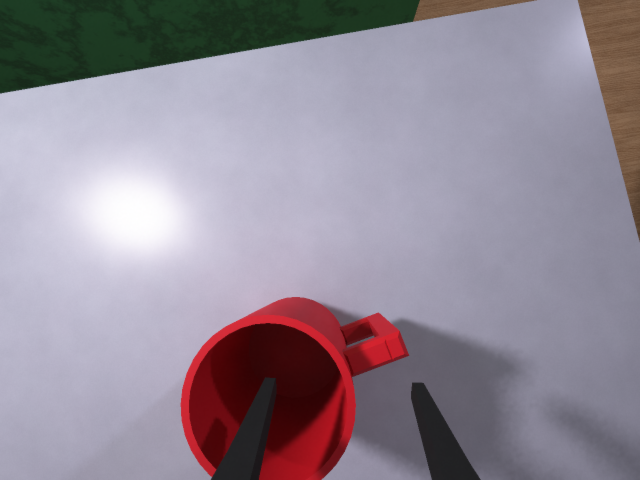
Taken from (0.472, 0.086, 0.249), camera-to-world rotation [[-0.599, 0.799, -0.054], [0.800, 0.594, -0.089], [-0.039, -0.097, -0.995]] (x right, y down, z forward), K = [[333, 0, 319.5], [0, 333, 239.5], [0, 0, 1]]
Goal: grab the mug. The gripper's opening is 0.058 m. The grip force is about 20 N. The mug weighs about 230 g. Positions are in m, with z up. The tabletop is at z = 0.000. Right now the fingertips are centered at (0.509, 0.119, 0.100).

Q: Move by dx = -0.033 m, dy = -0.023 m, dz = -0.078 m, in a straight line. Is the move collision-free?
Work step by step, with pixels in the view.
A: Path of the gripper's tip: (343, 386) to (340, 285)
Height above the table: 0.100 m to 0.022 m
After 0.016 m, a finger hits the mug at (405, 355).
Answer: No

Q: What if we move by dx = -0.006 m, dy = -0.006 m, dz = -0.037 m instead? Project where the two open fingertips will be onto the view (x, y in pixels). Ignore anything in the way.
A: (285, 345) and (392, 348)

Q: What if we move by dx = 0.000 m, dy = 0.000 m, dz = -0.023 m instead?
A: (284, 368) and (400, 372)
